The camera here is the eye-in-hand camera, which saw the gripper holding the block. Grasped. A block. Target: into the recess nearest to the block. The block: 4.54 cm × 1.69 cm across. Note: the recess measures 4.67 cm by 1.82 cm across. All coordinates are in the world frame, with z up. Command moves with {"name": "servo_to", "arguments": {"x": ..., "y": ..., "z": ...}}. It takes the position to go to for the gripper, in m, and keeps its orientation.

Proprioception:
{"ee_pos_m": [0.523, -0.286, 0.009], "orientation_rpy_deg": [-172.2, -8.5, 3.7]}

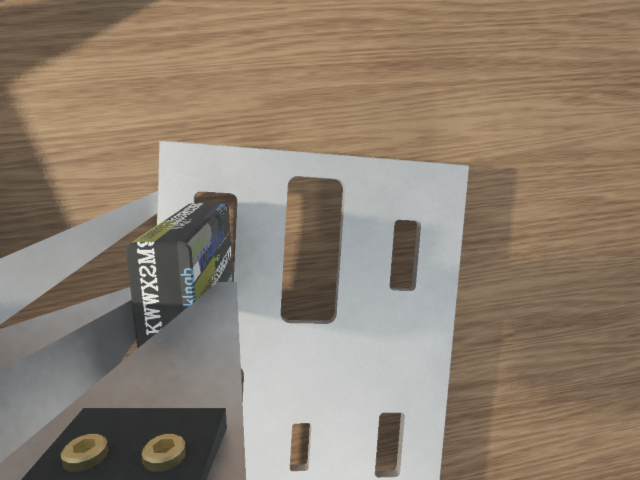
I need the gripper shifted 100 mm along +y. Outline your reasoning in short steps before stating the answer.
Now at [0.523, -0.286, 0.009]
Move by [0.000, 0.100, 0.000]
x: 0.523 + 0.000 = 0.523
y: -0.286 + 0.100 = -0.186
z: 0.009 + 0.000 = 0.009
Answer: {"name": "servo_to", "arguments": {"x": 0.523, "y": -0.186, "z": 0.009}}
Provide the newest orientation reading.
[-172.2, -8.5, 3.7]
